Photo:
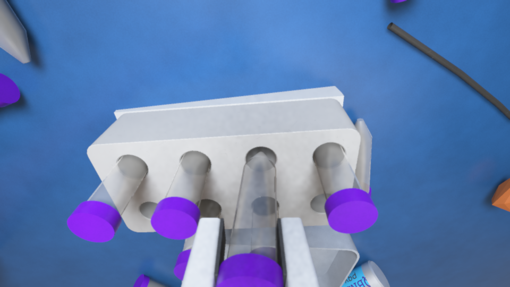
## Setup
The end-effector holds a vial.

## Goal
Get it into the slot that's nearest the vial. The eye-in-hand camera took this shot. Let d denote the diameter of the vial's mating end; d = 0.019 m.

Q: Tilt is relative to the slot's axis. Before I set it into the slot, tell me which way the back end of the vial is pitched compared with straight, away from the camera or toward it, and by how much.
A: Toward the camera by 3.7°
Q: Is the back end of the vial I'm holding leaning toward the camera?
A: Yes.
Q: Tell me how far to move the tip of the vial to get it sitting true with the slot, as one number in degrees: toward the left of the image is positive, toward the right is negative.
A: 2.6°
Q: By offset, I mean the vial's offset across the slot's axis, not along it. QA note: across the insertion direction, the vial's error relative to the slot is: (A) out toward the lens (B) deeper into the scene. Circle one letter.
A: A
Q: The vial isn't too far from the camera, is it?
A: No, it isn't.
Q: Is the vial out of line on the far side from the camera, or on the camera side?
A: On the camera side, 4 mm.
